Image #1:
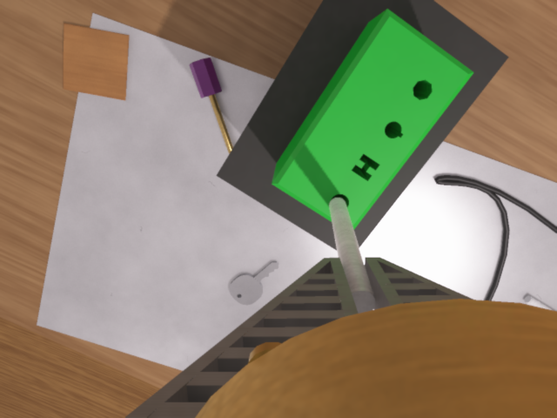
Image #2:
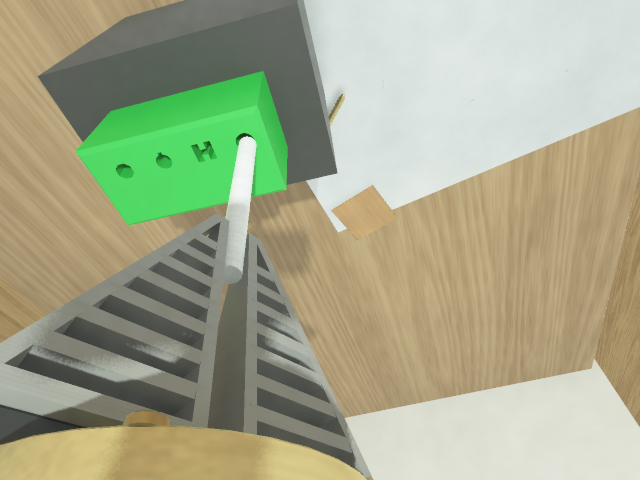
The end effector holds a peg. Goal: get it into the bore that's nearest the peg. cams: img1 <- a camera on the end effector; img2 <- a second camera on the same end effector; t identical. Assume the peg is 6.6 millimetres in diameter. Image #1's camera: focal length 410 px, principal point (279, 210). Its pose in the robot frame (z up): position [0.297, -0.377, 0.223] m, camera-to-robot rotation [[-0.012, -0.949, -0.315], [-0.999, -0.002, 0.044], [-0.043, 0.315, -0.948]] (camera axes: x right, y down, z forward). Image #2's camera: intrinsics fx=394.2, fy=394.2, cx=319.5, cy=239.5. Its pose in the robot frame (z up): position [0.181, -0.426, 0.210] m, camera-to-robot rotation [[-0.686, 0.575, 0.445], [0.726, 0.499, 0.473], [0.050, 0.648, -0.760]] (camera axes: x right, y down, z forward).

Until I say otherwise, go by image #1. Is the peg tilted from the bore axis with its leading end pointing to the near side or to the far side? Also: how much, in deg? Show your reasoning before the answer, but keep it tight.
If it were straight, the peg would be seen about 19° from end-on
It's seen about 19° from end-on
Its back end leans 19 - 19 = 0°
Final answer: 0°

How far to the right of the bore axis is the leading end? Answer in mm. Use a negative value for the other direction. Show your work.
Leading end at (337, 205), bore at (339, 202)
Gap along the axis ≈ 1.8 mm
Pushed straight in, it lands at (337, 204)
Its miss has a component of 2.9 px left
Scale that way ≈ 2.54 px/mm
Offset = 2.9 / 2.54 = 1.1 mm
Final answer: -1.1

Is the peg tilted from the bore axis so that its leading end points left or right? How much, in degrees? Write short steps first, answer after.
Leading end at (337, 205)
50 mm back along its center line: (351, 262)
If it were straight, that would be at (354, 260)
The difference has a component of 3.5 px left
At about 3.62 px/mm, that's 3.5 / 3.62 = 1.0 mm
Its back end leans asin(1.0 / 50) = 1° that way, so its leading end points right
Final answer: 1° right

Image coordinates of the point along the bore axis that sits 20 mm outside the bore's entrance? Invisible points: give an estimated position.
(345, 219)

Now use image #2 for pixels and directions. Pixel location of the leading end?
(247, 144)

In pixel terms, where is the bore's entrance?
(245, 141)

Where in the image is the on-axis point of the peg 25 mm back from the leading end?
(242, 178)

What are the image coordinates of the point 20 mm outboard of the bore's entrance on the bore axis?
(239, 167)

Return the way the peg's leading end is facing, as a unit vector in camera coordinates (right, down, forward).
[-0.07, -0.65, 0.76]

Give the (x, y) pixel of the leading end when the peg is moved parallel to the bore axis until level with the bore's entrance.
(248, 142)

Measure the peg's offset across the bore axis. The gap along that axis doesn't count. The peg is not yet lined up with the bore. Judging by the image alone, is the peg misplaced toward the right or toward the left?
Toward the right

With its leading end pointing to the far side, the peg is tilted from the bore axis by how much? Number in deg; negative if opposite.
0
